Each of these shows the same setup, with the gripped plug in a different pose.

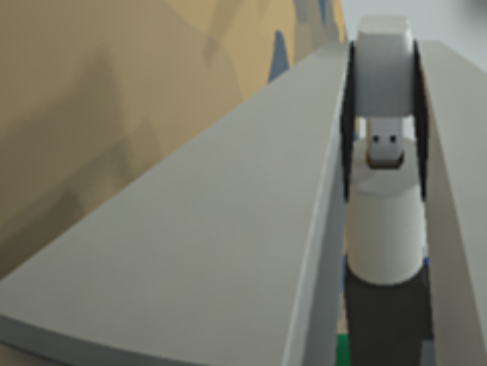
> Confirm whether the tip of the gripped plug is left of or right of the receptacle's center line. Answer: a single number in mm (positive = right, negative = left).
0.0

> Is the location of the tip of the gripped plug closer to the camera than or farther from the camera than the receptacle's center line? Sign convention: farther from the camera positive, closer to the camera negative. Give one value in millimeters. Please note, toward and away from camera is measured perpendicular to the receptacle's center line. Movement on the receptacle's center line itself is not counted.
0.0

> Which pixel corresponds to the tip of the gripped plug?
[384, 150]

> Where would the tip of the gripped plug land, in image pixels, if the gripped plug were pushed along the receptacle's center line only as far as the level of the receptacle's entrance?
[384, 159]

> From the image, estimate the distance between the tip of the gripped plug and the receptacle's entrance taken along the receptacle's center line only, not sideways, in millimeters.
2.3 mm

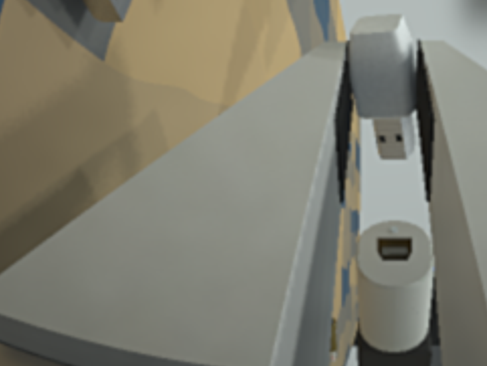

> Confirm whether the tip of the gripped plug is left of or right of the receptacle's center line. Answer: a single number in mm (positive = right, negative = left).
0.1

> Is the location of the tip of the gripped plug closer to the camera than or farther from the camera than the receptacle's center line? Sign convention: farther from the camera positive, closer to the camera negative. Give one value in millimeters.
3.6

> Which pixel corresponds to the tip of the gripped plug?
[396, 151]

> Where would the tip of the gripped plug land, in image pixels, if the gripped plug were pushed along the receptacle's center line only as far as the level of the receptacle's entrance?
[395, 239]

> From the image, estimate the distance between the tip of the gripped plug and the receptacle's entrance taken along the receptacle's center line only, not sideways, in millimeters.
27.6 mm

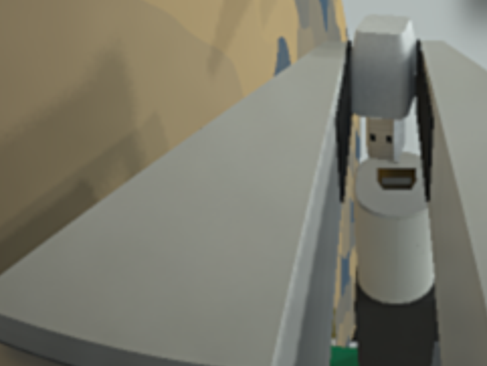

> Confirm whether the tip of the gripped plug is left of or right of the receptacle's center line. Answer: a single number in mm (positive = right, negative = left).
-2.7

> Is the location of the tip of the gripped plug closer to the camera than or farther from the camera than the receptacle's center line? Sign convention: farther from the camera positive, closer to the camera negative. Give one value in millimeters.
4.2

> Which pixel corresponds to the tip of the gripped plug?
[384, 150]

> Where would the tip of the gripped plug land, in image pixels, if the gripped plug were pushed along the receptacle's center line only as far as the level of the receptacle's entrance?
[384, 167]

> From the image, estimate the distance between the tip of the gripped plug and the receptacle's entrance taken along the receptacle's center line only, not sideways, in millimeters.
4.5 mm

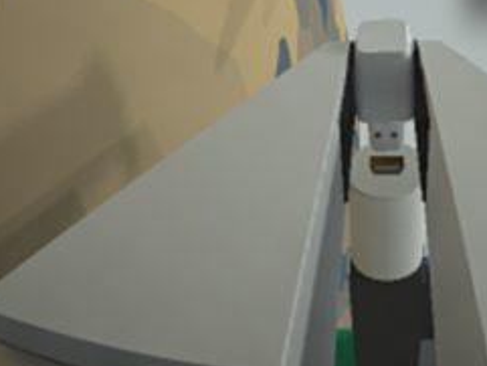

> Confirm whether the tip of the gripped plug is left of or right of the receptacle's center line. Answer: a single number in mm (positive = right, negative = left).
-0.1

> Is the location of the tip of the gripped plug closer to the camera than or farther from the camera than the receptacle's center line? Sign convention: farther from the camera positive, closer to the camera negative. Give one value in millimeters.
-2.8

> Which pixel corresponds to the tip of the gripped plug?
[386, 139]

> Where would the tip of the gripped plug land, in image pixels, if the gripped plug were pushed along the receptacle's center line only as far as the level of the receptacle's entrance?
[386, 172]

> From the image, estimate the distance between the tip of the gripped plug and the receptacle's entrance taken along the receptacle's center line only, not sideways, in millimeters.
9.5 mm

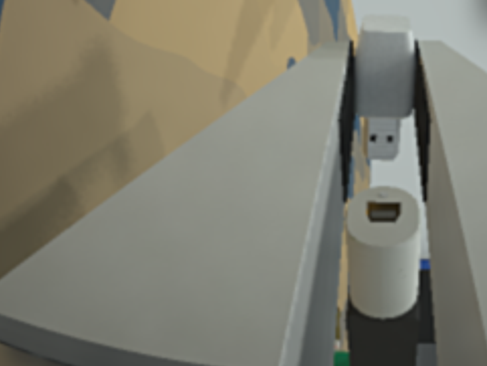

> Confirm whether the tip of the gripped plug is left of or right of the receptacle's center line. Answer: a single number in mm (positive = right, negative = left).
-0.5

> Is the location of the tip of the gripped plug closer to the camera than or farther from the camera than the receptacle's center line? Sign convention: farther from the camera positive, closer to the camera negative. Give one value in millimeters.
-4.1

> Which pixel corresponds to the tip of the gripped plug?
[380, 151]

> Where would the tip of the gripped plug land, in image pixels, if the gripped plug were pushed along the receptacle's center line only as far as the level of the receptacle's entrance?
[381, 222]

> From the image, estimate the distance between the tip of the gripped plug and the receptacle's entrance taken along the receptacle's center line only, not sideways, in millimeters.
21.8 mm

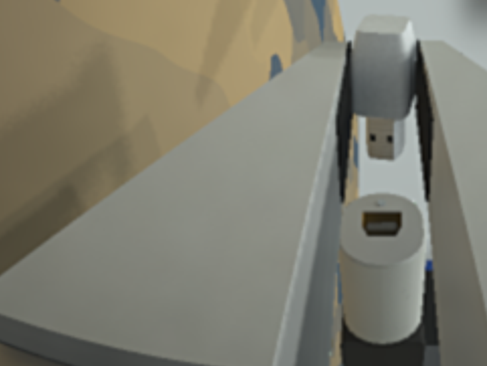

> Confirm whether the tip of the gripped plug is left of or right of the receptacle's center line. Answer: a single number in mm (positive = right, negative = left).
0.7

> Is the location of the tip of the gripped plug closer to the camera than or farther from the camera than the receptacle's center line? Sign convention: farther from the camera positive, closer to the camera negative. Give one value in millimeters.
11.0

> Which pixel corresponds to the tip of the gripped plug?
[384, 151]

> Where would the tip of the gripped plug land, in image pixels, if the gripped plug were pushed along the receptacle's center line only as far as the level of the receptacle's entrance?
[384, 192]

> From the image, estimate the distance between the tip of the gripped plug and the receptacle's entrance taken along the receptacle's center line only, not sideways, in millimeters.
11.9 mm

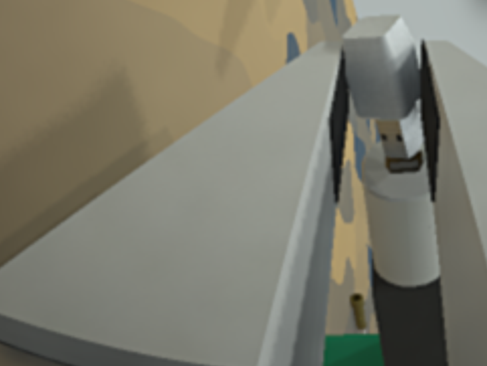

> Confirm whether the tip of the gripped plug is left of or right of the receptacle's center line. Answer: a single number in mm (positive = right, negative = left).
0.0

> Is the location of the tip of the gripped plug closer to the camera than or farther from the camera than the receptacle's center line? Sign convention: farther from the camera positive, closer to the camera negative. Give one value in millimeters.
1.5

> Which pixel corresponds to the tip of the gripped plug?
[402, 148]

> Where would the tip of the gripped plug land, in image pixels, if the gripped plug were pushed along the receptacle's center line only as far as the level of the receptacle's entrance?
[403, 158]

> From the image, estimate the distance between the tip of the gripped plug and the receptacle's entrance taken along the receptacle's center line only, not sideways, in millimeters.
2.7 mm

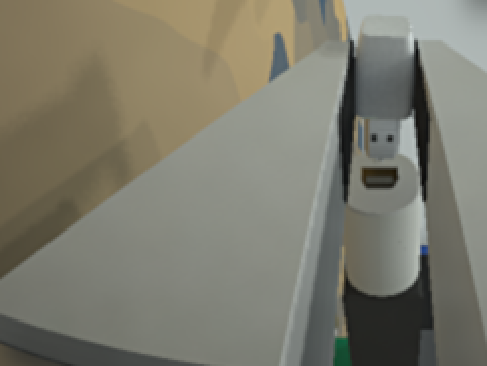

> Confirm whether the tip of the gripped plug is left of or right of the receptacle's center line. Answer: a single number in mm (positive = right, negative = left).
0.6

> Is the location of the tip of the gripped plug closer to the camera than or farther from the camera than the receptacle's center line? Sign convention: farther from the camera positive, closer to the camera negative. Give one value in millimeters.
1.3

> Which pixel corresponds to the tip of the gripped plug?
[381, 148]

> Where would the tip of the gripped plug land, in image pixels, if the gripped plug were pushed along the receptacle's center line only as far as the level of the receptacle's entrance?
[381, 173]

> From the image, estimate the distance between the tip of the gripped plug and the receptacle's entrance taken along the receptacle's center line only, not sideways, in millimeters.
7.3 mm
